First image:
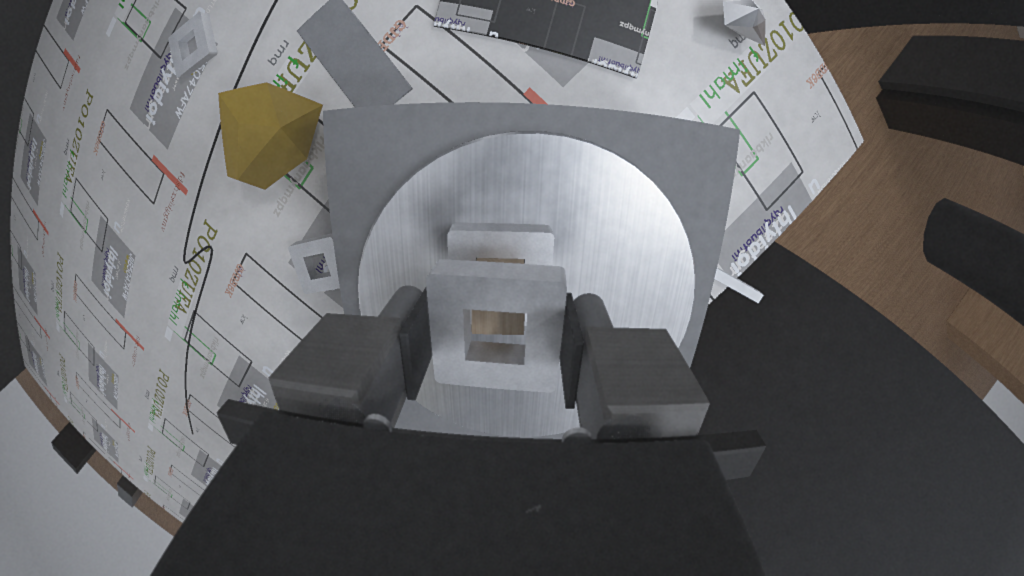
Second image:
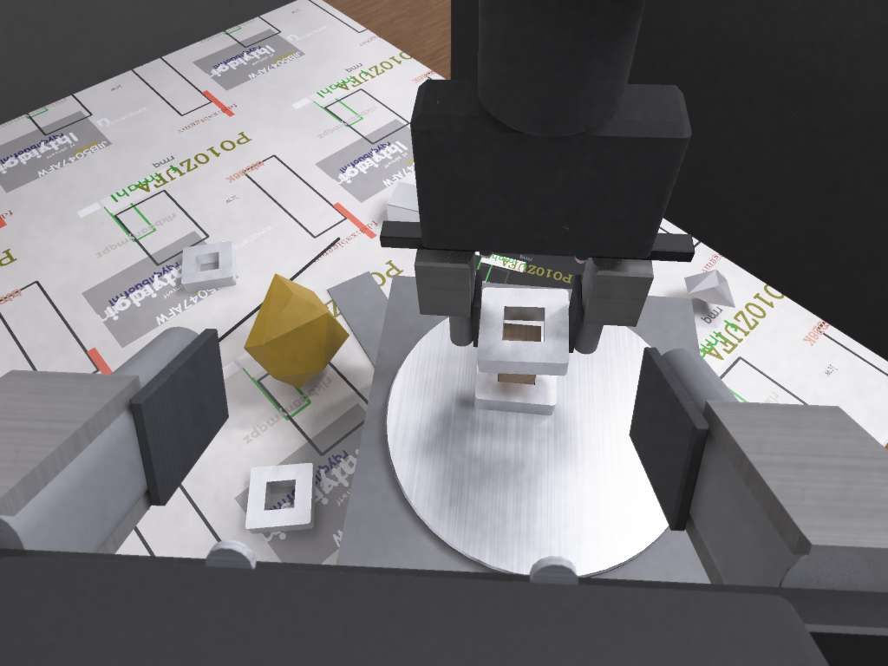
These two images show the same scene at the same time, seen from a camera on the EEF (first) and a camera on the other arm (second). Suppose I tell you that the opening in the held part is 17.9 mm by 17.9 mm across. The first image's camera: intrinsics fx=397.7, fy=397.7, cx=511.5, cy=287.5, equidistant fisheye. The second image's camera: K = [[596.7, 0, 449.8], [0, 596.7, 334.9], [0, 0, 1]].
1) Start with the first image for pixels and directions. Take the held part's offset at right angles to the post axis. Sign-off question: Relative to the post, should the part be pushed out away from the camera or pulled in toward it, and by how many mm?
In toward the camera, 0.7 mm

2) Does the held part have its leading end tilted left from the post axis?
No

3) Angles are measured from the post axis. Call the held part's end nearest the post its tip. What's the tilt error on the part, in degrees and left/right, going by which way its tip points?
5.1° right
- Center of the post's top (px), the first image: [498, 311]
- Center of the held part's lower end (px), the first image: [498, 318]
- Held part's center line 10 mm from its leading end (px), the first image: [494, 336]
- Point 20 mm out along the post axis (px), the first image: [496, 346]
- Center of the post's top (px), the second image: [522, 339]
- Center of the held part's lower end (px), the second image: [523, 337]
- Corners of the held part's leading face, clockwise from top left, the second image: [483, 301], [566, 303], [567, 376], [477, 372]
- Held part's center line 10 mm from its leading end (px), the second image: [523, 324]
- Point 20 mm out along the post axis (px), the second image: [527, 314]
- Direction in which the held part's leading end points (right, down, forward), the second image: [0.09, 0.54, 0.84]
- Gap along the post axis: 3.4 mm
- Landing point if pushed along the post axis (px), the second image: [522, 341]
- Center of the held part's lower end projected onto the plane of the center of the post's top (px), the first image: [499, 313]

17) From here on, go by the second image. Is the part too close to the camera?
Yes.

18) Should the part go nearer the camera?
No
